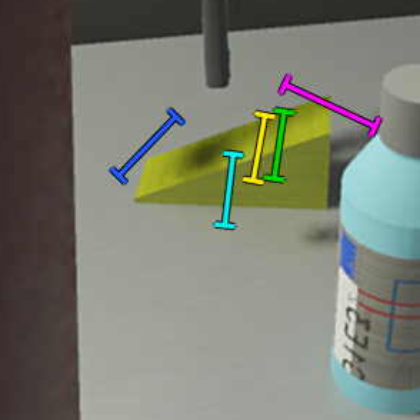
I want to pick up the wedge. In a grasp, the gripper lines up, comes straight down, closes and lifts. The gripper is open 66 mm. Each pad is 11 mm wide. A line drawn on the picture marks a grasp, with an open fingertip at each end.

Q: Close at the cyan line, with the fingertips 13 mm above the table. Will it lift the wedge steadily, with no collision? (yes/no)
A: no
